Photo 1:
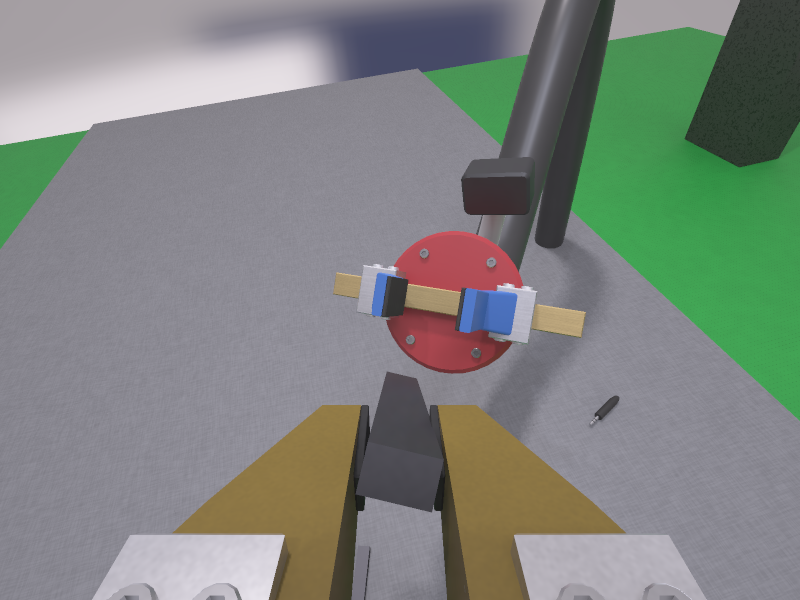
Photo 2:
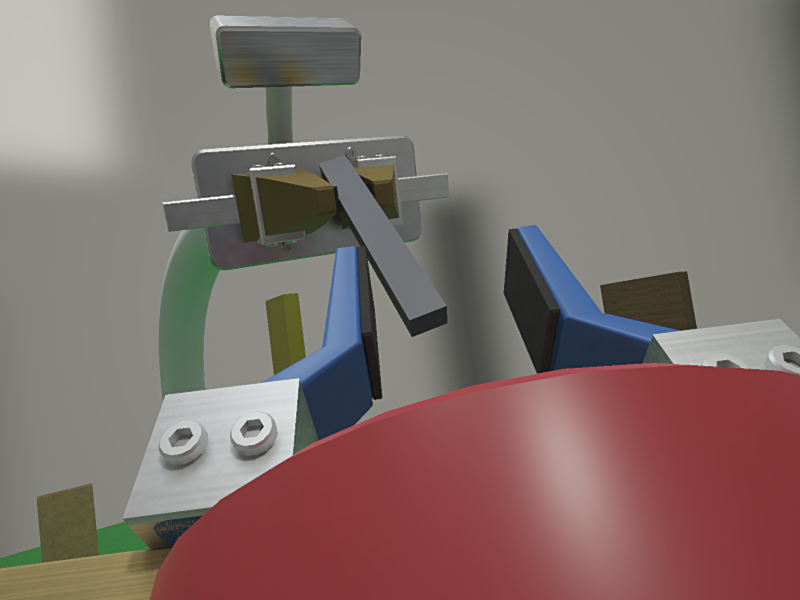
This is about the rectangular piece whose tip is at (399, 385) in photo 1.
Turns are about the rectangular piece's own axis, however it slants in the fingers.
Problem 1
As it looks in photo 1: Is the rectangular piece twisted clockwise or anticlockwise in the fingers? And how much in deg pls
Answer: 13 degrees clockwise
